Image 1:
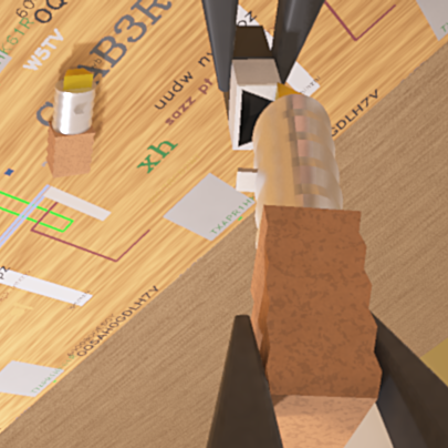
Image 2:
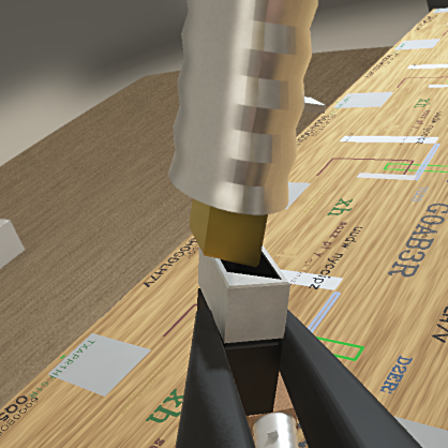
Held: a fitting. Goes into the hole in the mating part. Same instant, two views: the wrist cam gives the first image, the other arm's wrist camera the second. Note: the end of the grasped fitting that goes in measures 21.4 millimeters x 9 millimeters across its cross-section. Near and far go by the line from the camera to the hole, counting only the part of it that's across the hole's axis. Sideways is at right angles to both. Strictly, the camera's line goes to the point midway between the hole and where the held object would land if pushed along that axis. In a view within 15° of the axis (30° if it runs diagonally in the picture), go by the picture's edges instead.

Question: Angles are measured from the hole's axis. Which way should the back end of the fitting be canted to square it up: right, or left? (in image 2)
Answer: It should be canted left.

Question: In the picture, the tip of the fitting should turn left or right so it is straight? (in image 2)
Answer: right

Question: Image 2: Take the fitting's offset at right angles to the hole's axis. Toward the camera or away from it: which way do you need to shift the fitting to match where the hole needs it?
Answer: Away

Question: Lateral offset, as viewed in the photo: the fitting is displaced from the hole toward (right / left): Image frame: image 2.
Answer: Left

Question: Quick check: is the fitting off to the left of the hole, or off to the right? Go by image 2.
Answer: It's off to the left.

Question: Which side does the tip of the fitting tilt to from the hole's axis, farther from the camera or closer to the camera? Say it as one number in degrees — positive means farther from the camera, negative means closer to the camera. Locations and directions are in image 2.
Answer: -2

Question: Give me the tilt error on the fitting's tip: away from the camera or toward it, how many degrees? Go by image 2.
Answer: Toward the camera, 2°
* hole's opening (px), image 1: (256, 119)
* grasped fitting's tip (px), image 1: (289, 111)
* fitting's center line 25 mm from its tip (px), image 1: (295, 175)
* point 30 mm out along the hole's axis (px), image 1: (272, 192)
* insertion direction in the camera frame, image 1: [0.00, -0.85, 0.53]
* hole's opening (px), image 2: (241, 255)
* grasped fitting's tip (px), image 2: (218, 242)
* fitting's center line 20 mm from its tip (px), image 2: (233, 138)
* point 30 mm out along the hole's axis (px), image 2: (248, 112)
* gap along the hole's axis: 0.76 cm
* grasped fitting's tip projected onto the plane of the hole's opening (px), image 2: (217, 278)
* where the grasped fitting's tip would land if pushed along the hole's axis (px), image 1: (284, 94)

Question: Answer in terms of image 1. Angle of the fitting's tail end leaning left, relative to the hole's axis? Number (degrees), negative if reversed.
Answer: 6

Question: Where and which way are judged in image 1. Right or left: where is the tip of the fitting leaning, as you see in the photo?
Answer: right
